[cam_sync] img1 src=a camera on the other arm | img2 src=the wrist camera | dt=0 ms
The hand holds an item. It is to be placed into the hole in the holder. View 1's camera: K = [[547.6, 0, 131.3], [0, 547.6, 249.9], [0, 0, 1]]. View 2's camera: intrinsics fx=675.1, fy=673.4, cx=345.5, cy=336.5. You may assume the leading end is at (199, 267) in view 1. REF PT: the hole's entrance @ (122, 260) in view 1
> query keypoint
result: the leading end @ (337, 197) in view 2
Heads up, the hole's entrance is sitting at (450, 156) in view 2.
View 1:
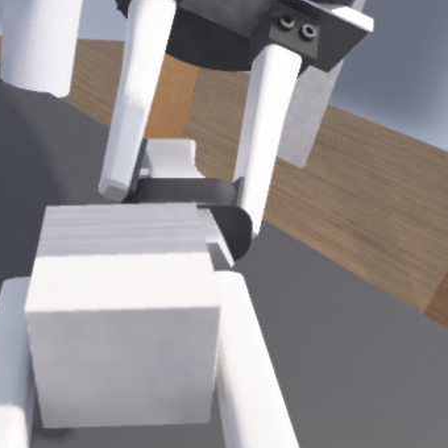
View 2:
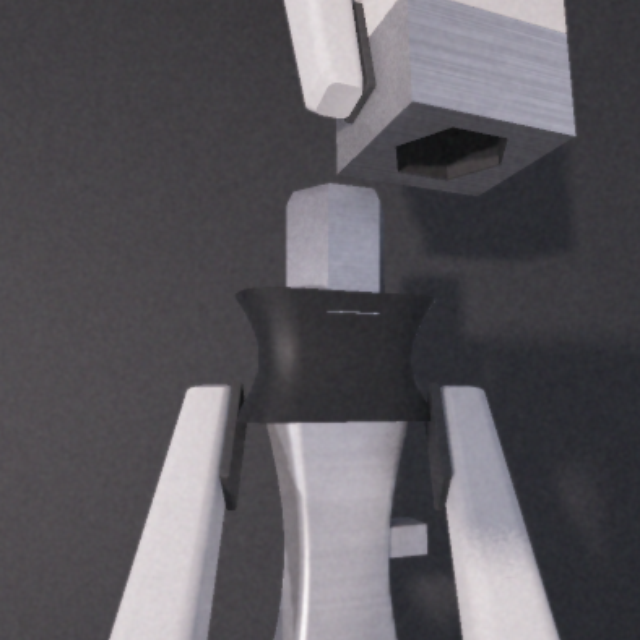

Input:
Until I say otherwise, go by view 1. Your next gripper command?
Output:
Tilt the item's rear end 5 degrees towards the camera, pivoting on its leading end. Twist it 2 degrees clockwise, as seen from its rear end. Shift the item 15.3 mm left and 8.8 mm towards the camera. Then push it straight in.
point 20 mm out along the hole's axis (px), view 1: (121, 210)
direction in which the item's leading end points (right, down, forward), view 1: [0.04, 0.46, -0.88]
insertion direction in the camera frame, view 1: [0.03, 0.55, -0.84]
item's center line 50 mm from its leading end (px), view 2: (336, 530)
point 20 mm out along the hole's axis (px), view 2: (456, 281)
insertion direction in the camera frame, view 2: [-0.02, -0.98, 0.17]
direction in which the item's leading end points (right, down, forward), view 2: [0.00, -1.00, 0.08]
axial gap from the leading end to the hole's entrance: 6.4 mm
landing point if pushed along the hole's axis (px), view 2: (336, 157)
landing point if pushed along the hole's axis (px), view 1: (203, 285)
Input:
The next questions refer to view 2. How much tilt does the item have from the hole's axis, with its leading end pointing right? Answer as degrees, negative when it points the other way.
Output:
2
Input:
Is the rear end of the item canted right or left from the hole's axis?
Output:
left
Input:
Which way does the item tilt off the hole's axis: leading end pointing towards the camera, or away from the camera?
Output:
towards
